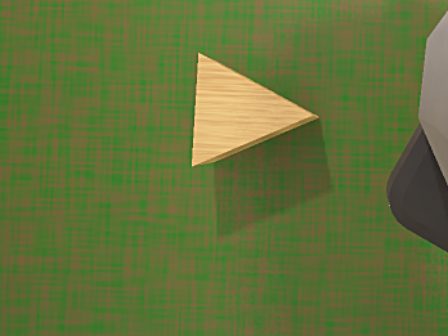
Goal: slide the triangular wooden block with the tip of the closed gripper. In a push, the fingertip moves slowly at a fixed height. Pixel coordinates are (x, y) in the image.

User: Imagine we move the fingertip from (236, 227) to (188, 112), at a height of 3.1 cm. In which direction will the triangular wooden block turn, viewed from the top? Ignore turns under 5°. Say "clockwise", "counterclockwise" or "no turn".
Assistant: clockwise
